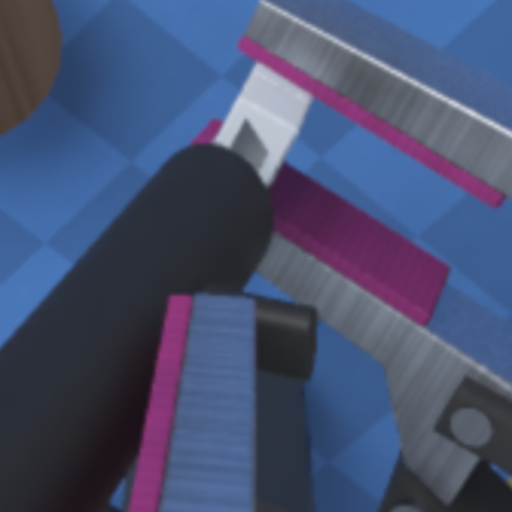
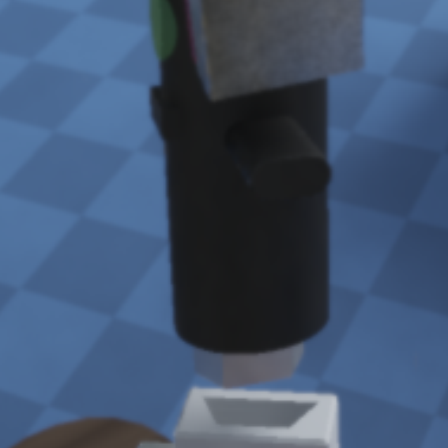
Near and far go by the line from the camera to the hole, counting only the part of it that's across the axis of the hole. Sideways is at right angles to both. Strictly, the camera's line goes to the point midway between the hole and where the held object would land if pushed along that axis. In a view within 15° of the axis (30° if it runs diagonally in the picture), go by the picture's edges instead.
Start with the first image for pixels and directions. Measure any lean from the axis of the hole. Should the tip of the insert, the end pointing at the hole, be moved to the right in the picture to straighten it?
No

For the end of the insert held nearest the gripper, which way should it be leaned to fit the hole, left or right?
right

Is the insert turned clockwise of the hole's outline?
No.

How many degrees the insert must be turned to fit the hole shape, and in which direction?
24° clockwise

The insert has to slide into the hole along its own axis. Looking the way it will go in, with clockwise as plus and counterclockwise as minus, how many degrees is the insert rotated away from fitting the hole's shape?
-24°
